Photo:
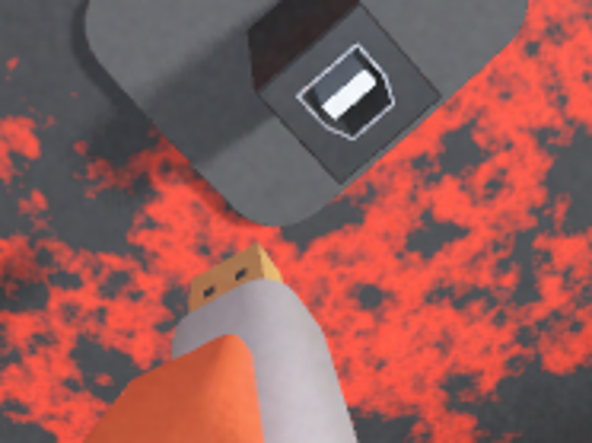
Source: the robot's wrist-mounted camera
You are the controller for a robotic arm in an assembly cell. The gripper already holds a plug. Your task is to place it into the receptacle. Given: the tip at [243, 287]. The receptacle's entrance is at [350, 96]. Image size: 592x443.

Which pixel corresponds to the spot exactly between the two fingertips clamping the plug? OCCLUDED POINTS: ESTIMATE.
[244, 435]
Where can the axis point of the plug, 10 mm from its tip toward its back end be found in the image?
[248, 331]
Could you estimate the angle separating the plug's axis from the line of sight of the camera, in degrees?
25°
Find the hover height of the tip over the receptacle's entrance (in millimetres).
12 mm
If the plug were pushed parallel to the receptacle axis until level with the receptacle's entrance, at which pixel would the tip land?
[241, 240]
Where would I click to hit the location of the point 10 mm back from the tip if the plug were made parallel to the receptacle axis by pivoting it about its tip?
[244, 334]
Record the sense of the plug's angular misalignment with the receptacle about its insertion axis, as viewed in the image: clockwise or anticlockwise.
clockwise
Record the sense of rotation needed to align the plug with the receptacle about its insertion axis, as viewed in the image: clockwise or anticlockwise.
anticlockwise
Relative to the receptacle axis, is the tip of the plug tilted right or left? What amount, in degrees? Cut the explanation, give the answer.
left, 2°
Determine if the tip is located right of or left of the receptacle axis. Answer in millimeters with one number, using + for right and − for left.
-16
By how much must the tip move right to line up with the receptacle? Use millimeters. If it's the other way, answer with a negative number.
+16
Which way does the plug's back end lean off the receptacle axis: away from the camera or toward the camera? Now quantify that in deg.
toward, 1°
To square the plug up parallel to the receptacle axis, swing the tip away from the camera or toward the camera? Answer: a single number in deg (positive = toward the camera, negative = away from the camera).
+1
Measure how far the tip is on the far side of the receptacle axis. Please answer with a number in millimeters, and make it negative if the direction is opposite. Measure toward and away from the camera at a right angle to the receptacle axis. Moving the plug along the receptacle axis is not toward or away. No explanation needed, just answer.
+14
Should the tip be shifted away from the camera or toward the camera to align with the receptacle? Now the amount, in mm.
toward, 14 mm
